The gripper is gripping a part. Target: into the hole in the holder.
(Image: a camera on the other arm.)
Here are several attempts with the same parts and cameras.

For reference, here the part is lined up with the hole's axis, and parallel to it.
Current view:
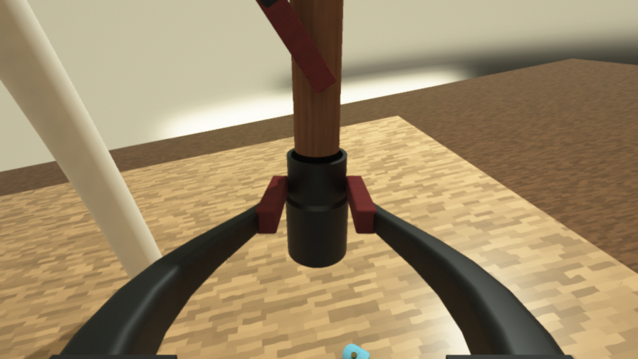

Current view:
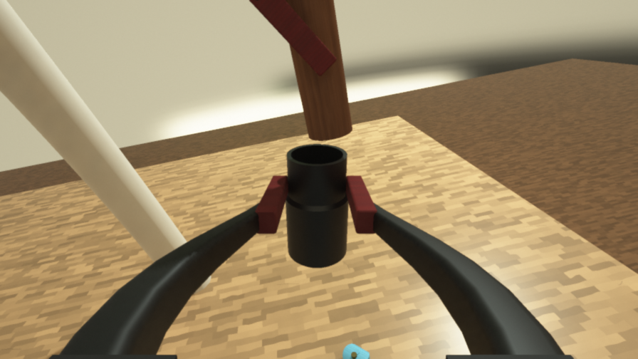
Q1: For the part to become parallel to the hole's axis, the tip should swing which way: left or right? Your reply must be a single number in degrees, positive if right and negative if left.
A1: -10.6
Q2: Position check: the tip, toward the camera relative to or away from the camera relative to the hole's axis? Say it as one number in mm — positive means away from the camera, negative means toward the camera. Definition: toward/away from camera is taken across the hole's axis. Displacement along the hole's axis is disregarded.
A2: +4.1
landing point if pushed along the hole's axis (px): x=330, y=150
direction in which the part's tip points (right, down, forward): [0.18, 0.88, 0.44]
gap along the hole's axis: 8.4 mm

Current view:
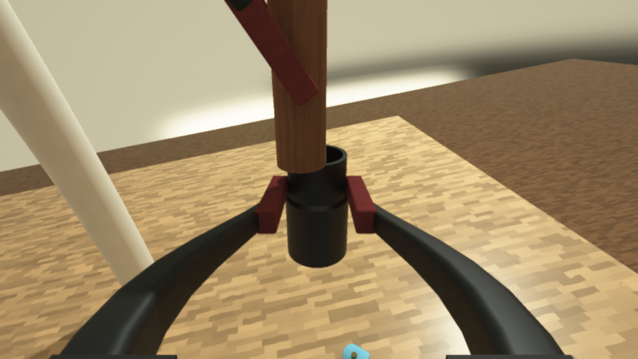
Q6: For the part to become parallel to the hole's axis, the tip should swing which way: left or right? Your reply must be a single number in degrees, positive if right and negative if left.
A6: 0.0
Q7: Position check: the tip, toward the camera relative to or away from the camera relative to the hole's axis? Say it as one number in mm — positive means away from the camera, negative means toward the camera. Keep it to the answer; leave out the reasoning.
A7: -12.8
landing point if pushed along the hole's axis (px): x=301, y=165
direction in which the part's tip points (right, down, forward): [0.00, 0.90, 0.44]
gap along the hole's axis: 1.0 mm

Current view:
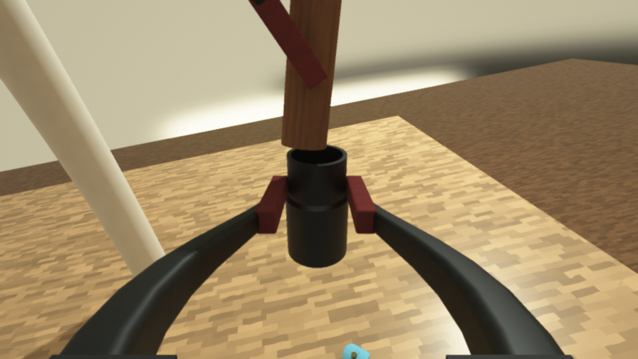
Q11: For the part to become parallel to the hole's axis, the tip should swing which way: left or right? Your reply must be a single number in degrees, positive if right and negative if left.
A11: +5.9
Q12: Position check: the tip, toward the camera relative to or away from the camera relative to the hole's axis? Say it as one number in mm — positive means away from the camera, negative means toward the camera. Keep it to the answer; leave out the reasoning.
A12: -0.8
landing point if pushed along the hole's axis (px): x=304, y=154
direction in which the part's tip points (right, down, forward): [-0.10, 0.95, 0.29]
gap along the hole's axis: 4.3 mm

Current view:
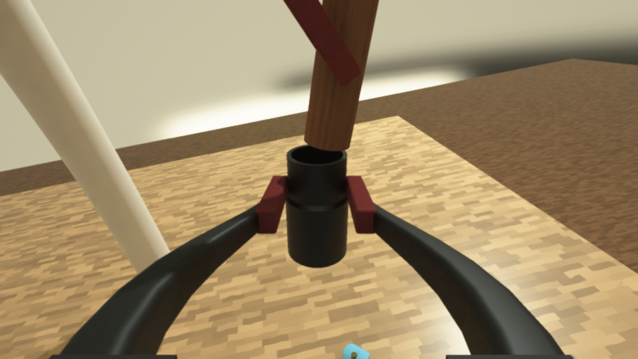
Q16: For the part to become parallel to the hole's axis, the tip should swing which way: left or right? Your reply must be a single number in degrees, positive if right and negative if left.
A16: +8.5
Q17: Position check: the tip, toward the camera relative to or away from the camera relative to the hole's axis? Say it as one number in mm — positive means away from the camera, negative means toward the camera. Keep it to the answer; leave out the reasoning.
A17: -3.5
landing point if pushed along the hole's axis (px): x=326, y=157
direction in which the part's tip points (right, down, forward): [-0.15, 0.89, 0.43]
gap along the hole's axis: 6.4 mm

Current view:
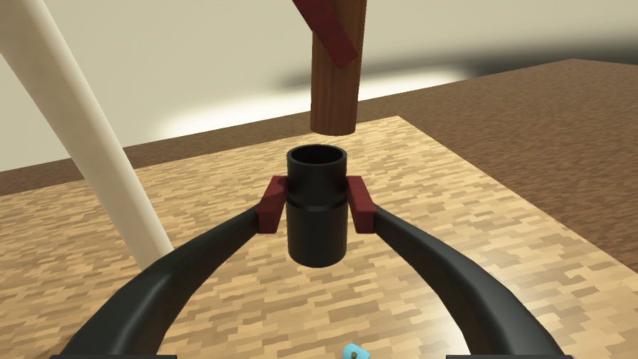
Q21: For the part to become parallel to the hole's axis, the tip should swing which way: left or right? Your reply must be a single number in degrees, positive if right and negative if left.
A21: +2.1
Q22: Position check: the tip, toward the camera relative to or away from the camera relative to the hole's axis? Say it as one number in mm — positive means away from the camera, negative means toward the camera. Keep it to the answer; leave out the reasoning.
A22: +2.0
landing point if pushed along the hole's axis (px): x=332, y=152
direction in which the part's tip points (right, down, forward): [-0.04, 0.89, 0.45]
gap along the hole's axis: 10.6 mm
